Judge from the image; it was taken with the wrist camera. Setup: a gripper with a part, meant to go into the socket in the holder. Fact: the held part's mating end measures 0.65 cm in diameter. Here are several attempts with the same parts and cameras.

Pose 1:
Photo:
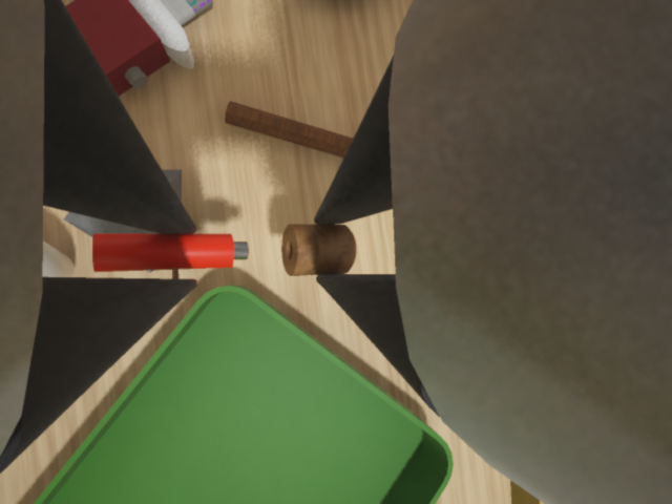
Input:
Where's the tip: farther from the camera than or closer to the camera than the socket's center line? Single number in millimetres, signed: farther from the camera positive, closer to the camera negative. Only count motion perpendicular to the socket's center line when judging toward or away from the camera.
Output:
0.0
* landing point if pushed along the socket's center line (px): (289, 249)
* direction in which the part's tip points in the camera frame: [0.91, -0.02, 0.42]

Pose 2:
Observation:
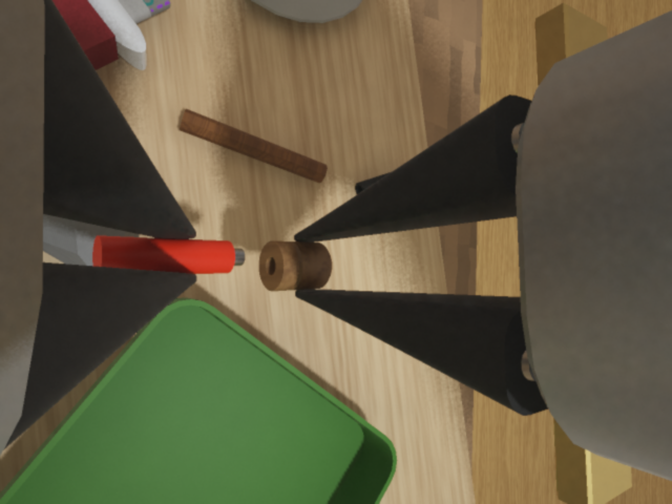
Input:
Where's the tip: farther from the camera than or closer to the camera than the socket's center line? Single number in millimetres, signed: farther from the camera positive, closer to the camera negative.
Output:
1.5
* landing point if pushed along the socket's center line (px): (268, 257)
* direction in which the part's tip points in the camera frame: [0.74, 0.02, 0.67]

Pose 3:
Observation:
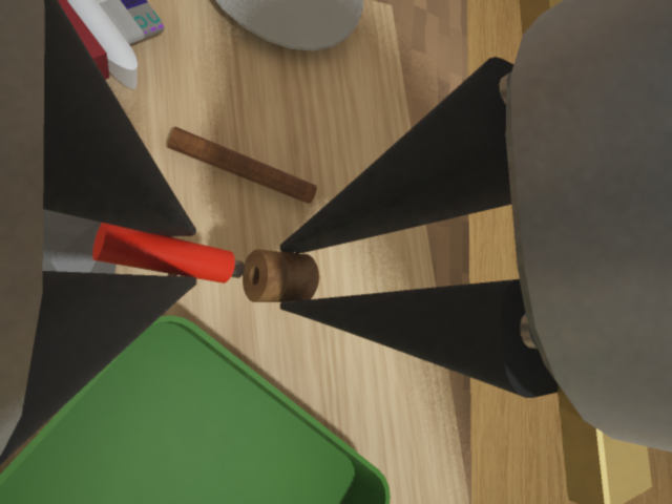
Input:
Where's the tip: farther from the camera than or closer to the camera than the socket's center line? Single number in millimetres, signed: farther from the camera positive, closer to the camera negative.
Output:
4.0
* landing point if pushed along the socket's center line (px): (249, 270)
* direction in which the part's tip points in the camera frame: [0.73, 0.21, 0.65]

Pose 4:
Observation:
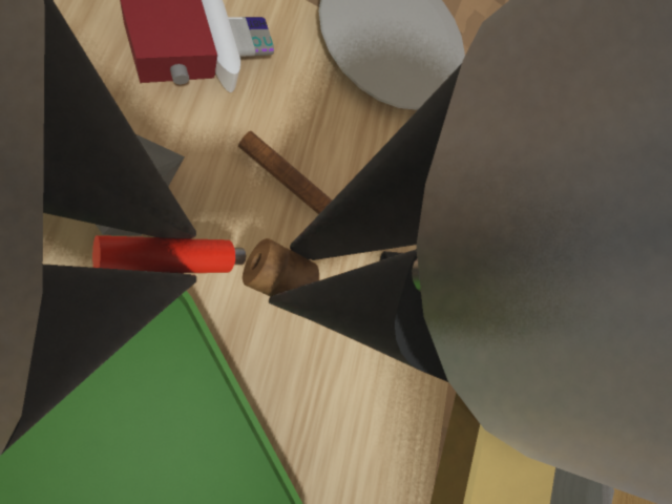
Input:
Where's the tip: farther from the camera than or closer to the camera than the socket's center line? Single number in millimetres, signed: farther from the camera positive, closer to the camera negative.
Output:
1.3
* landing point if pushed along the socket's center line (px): (253, 262)
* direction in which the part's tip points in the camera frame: [0.77, 0.01, 0.64]

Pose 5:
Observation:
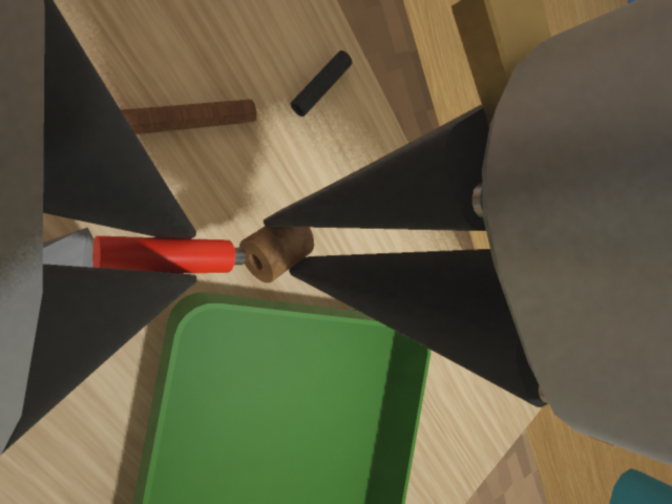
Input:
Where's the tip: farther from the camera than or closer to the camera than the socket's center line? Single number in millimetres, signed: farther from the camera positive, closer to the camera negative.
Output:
-2.1
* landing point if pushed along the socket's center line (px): (250, 250)
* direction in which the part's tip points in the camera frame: [0.77, 0.01, 0.64]

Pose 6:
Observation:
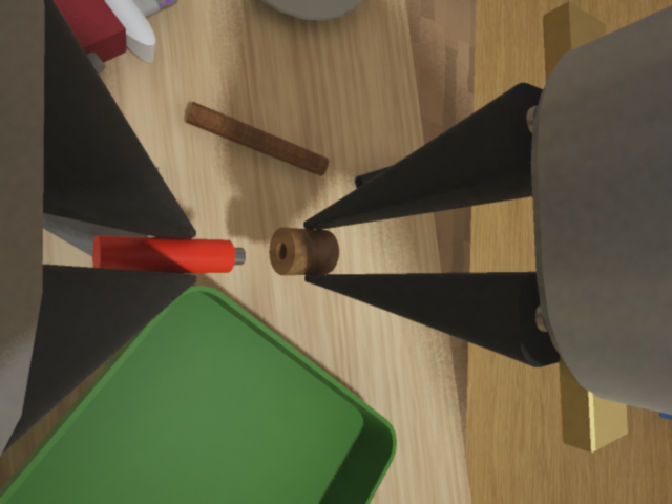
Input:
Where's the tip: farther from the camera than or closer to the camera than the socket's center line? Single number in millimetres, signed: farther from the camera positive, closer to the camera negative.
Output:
-1.7
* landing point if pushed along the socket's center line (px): (283, 256)
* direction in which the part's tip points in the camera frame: [0.77, 0.01, 0.64]
